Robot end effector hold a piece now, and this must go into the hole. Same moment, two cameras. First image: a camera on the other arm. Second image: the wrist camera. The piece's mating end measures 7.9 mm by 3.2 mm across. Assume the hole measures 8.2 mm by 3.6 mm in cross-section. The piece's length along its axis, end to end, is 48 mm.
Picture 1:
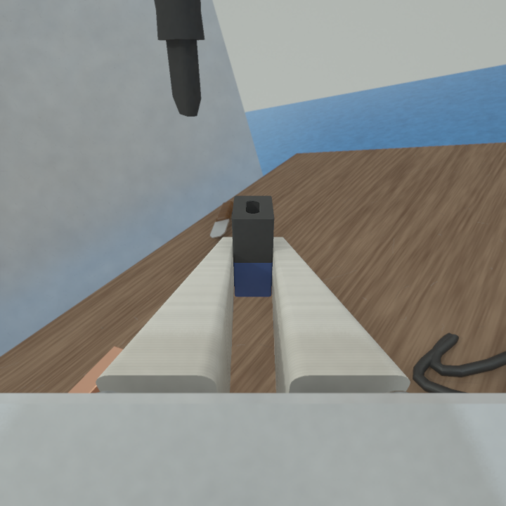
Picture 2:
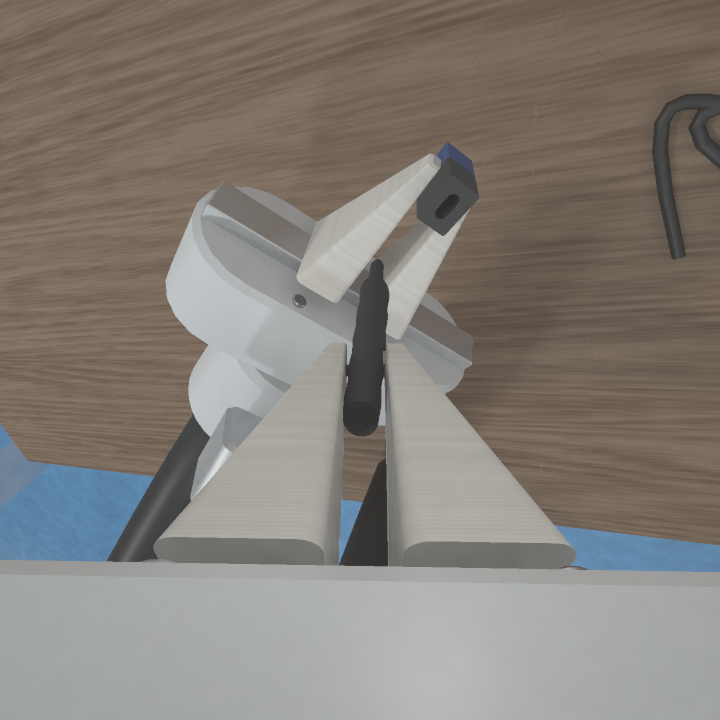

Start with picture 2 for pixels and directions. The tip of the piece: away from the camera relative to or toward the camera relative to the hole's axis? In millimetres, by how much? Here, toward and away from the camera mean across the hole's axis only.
3.4 mm away
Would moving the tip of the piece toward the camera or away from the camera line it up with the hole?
toward
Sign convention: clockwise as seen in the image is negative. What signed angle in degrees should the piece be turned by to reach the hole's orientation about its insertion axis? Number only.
-34
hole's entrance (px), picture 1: (253, 206)
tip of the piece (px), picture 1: (188, 114)
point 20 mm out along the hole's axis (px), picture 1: (253, 125)
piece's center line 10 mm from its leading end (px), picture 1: (182, 51)
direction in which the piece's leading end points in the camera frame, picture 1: [0.00, 0.85, 0.53]
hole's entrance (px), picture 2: (447, 207)
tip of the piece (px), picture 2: (377, 267)
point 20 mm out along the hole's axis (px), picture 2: (450, 245)
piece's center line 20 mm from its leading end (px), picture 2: (371, 318)
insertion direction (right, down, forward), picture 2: [0.09, -0.70, 0.71]
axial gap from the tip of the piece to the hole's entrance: 24.5 mm
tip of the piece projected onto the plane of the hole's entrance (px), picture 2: (383, 219)
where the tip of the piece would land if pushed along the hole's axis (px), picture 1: (199, 231)
